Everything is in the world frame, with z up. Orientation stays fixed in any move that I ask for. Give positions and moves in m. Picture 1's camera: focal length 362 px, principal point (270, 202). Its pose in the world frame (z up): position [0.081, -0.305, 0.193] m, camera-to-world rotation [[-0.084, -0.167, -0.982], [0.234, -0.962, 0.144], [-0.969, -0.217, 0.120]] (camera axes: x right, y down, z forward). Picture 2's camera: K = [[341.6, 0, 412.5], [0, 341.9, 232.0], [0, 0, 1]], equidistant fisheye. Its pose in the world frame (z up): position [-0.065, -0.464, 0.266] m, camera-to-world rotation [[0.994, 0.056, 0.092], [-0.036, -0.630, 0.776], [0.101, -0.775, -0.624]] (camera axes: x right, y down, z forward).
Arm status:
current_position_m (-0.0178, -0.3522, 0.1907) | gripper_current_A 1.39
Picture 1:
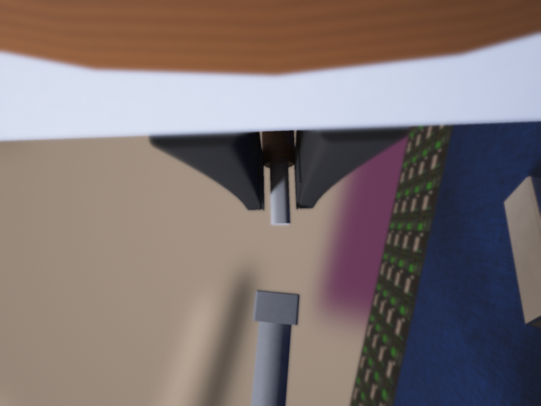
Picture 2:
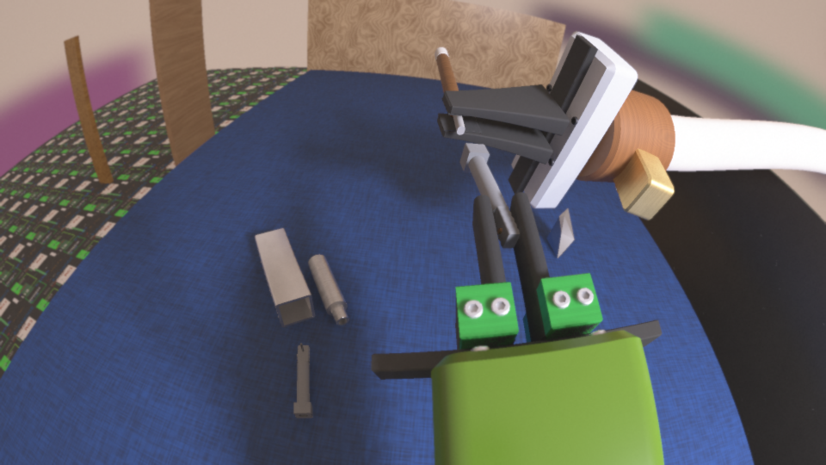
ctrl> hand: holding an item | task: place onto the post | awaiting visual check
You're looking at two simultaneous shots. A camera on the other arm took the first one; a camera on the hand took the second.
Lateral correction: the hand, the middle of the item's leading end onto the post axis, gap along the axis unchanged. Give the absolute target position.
(-0.0201, -0.3520, 0.1894)
